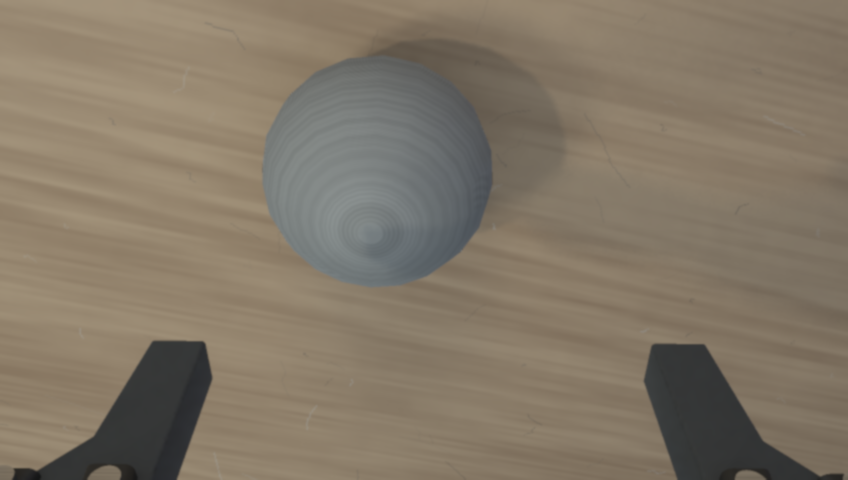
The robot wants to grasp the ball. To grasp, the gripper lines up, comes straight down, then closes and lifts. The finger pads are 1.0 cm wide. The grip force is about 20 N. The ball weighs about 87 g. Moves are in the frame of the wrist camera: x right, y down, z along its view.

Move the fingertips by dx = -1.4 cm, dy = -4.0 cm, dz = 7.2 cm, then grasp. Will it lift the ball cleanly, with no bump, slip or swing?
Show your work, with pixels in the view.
Open fingertips: [233, 174] and [519, 175]
Their height above the table: 3.8 cm
Way in: clear.
The fingers overlap it by 2.7 cm from their tips.
Width at the pads: 6.3 cm
Once gripped, the pads press on it about 10° from head-on.
Weight: about 87 g
Center of mass: [378, 172], 0.2 cm horizontally from the middle of where it's gripped
The pads can hold that.
Answer: Yes.
